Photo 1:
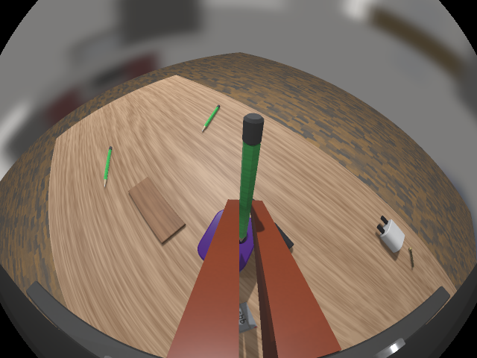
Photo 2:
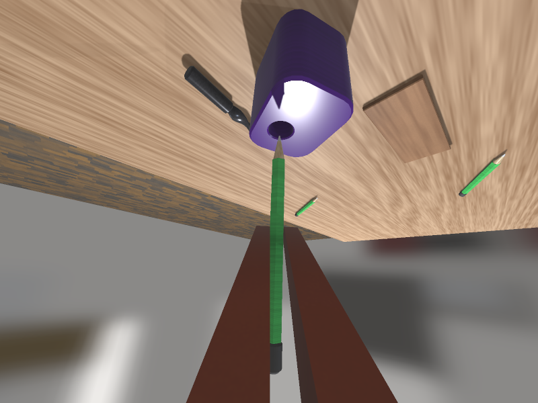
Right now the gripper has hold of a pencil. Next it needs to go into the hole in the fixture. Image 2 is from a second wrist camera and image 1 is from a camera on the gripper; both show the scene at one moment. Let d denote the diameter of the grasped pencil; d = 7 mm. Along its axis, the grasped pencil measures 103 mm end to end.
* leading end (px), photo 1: (240, 241)
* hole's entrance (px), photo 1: (239, 235)
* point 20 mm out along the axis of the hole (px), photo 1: (241, 228)
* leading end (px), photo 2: (279, 136)
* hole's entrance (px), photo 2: (280, 131)
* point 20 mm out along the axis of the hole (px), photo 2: (279, 160)
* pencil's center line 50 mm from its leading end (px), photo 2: (276, 232)
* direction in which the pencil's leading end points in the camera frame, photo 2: [0.04, -0.97, 0.26]
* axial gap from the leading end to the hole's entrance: 10 mm
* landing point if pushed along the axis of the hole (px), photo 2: (280, 120)
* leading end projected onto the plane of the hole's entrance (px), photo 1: (240, 244)

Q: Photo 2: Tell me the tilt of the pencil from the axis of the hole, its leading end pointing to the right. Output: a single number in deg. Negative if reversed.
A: -1

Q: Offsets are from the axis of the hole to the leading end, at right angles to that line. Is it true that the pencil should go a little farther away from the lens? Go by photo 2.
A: Yes

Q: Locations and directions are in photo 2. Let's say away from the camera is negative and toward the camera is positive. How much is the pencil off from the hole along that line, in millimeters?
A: +8 mm

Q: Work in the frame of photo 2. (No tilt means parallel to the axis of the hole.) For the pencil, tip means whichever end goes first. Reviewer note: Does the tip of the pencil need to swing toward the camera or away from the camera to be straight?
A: The tip needs to swing 6° away from the camera.

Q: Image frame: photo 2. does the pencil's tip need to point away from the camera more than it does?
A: yes
